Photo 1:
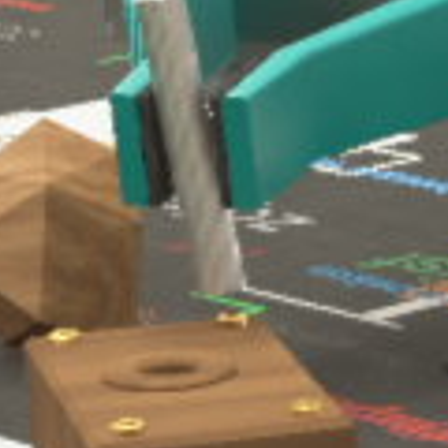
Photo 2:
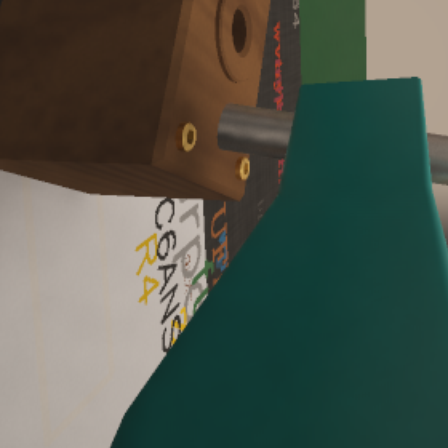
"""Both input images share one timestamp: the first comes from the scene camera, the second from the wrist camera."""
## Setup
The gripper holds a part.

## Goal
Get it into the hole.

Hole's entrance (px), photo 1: x=168, y=366
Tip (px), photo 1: x=222, y=289
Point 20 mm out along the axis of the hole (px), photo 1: x=159, y=232
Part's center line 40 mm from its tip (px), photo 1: x=166, y=31
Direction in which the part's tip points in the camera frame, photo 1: [0.16, 0.96, 0.24]
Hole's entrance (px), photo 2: x=242, y=31
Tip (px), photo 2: x=225, y=126
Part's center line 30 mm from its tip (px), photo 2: x=416, y=155
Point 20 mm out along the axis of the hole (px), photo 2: x=345, y=30
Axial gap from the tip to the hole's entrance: 5.0 mm
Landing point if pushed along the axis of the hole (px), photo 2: x=195, y=125
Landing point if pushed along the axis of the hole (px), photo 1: x=224, y=321

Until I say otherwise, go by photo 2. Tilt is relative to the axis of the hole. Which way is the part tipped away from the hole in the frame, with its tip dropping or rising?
rising

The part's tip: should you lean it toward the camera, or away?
away

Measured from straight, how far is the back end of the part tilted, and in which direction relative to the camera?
5.0°, away from the camera

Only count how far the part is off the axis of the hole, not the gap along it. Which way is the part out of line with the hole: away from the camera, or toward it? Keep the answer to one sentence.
It is out of line toward the camera.
